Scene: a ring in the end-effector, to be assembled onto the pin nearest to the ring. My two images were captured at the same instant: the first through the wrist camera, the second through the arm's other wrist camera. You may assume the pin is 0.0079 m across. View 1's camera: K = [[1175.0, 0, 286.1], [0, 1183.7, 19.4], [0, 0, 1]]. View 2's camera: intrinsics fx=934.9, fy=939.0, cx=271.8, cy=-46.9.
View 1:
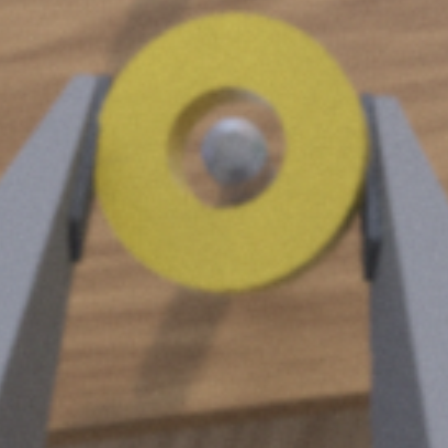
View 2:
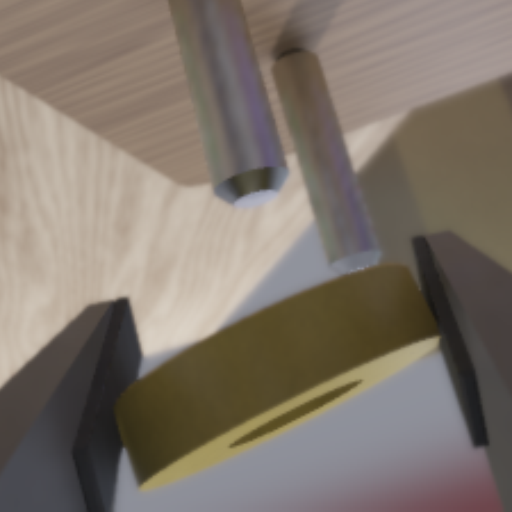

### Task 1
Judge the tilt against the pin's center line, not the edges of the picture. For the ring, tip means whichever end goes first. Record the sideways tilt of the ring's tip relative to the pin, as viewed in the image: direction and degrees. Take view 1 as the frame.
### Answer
Right, 9°
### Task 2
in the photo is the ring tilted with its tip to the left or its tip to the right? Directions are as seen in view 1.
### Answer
right
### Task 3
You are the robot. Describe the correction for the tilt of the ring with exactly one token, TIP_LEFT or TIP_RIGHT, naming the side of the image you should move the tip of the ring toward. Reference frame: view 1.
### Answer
TIP_LEFT
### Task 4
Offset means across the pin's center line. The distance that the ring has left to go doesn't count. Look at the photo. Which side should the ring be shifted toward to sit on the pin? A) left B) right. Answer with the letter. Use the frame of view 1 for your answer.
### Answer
A
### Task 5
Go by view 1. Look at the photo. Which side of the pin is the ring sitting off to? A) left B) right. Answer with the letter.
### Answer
B
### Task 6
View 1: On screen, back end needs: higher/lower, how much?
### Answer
Lower, 2°
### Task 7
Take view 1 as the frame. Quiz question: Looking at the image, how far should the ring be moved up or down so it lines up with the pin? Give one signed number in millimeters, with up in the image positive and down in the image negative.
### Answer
+3.1 mm
